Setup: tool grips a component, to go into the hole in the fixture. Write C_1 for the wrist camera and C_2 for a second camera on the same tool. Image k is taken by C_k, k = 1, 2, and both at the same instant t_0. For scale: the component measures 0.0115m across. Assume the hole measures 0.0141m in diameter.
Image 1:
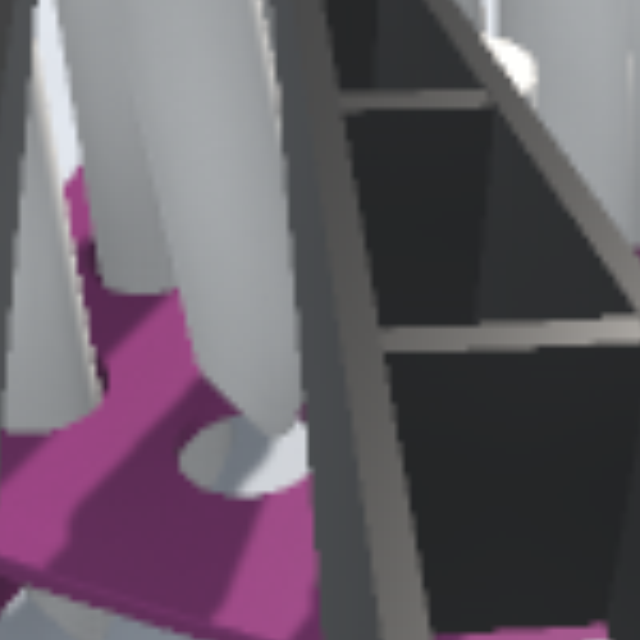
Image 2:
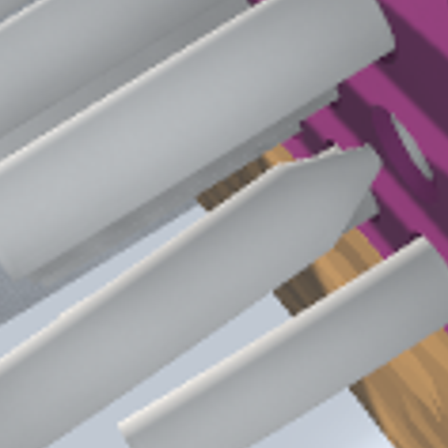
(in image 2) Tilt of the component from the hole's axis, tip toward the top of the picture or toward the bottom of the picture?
Up
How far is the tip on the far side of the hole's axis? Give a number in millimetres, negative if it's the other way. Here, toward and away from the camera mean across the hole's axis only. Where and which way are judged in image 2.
-3.0
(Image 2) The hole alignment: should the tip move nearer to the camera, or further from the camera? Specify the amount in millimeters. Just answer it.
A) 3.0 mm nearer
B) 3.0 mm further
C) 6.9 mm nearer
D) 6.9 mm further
B
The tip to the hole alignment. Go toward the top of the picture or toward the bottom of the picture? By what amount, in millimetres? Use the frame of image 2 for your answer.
Down, 1.9 mm
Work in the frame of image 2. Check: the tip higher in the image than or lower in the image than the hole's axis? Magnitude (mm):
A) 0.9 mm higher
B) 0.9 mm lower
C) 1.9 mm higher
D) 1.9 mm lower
C
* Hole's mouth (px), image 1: (250, 443)
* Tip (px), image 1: (277, 427)
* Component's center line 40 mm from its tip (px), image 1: (201, 74)
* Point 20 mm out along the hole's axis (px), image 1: (228, 281)
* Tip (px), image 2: (374, 155)
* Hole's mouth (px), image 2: (405, 155)
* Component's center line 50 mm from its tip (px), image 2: (22, 403)
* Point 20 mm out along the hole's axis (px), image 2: (265, 243)
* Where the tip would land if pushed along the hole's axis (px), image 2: (401, 138)
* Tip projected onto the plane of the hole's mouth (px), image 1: (281, 457)
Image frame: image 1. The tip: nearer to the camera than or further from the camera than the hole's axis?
Nearer
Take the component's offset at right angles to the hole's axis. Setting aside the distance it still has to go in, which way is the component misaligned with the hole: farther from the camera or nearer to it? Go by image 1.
Nearer
